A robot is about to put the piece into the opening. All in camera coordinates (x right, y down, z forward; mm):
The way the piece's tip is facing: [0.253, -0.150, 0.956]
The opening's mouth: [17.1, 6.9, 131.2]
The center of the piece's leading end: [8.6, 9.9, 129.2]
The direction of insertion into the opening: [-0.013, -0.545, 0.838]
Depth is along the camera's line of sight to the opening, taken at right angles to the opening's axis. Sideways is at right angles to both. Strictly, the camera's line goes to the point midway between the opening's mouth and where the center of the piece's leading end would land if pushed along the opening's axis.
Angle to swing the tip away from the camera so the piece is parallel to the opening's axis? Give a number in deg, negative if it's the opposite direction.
-26
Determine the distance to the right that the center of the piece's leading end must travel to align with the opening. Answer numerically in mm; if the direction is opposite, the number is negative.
8.6
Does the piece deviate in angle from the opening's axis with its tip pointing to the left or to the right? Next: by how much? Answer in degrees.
11° right
